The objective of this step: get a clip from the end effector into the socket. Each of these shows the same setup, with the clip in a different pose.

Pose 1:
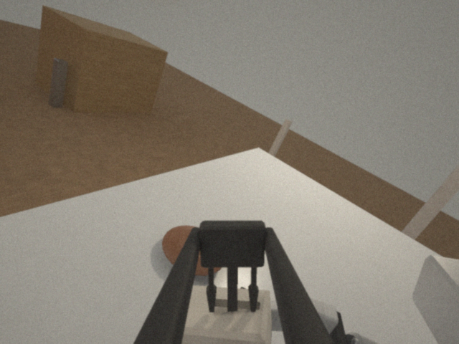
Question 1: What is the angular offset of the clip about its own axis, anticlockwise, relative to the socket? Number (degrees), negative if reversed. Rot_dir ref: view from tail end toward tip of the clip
12
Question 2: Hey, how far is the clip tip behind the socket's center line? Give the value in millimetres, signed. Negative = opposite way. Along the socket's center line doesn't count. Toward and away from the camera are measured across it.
-4.0
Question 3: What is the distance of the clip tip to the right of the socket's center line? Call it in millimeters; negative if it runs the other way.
-1.4
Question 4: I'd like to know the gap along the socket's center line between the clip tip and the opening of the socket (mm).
1.2 mm

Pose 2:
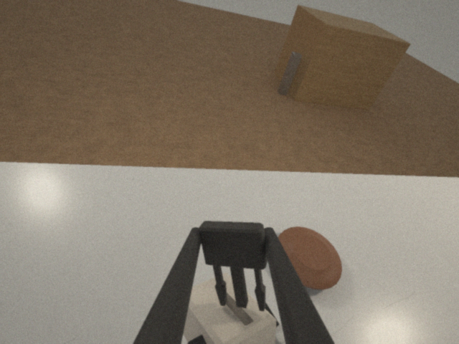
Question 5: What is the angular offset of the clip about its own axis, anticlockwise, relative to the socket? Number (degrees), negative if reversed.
39
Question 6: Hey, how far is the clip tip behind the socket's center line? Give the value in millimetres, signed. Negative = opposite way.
-1.9
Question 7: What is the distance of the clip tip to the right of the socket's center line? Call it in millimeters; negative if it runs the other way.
4.2
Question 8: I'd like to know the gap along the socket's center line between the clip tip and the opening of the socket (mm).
3.0 mm

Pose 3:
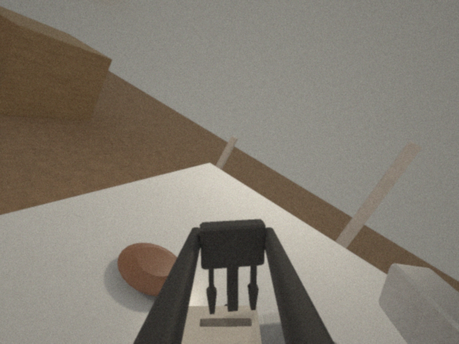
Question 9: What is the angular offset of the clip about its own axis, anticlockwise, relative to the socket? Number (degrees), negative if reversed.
7
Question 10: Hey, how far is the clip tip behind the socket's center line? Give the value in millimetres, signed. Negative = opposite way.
0.3
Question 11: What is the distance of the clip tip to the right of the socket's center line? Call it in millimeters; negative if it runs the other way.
3.4
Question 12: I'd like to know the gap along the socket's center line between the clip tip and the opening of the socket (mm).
7.6 mm

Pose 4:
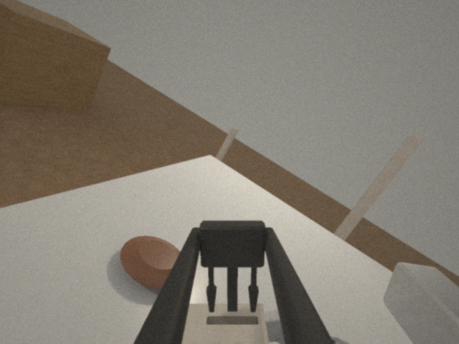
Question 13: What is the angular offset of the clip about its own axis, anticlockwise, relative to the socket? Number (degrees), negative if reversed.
0
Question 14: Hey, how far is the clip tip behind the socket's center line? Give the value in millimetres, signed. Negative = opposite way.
0.0
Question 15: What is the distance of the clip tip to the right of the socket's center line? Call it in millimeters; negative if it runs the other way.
0.0
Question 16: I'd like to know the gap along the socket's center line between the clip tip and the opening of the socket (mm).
7.0 mm

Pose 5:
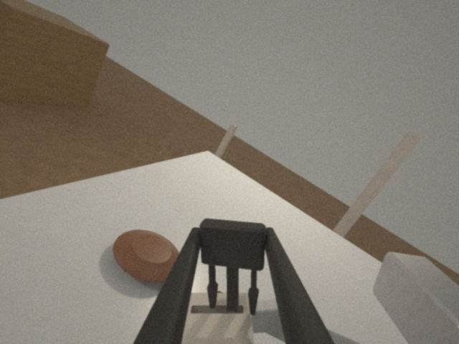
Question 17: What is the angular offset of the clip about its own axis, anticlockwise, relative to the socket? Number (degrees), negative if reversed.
-12
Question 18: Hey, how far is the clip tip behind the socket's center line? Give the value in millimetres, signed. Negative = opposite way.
0.3
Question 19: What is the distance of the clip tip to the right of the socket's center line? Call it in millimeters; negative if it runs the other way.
7.6
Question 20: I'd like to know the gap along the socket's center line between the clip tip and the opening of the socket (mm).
0.2 mm

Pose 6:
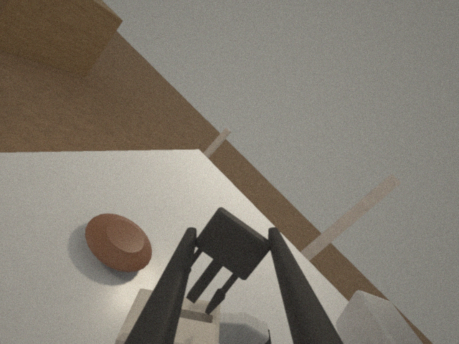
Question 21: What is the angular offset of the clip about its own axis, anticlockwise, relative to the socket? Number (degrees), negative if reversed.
-10
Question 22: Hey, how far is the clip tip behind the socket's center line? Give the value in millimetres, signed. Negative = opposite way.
0.1
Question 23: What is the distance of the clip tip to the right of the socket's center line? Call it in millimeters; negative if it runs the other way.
0.0
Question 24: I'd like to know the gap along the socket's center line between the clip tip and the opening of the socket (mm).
9.5 mm

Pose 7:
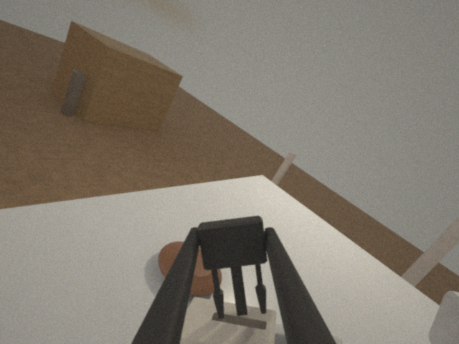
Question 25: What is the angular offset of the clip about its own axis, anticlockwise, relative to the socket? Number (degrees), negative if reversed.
13
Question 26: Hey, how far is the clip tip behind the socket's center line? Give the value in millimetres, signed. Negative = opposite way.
2.2
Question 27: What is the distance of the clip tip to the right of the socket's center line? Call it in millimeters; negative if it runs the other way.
1.5
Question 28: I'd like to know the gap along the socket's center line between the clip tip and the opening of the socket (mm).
2.5 mm

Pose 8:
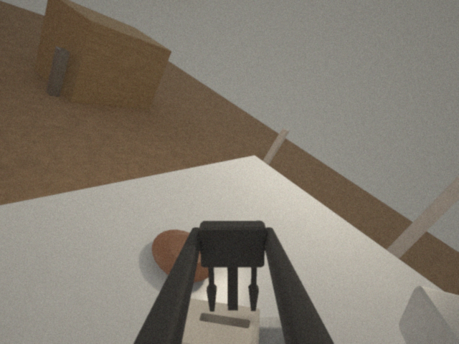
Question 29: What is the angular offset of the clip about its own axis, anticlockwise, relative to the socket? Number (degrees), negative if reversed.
11
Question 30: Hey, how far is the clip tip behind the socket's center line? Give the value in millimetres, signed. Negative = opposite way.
-1.3
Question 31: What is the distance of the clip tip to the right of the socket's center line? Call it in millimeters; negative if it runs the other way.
4.1
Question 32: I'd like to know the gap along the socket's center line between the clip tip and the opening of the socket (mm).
8.7 mm
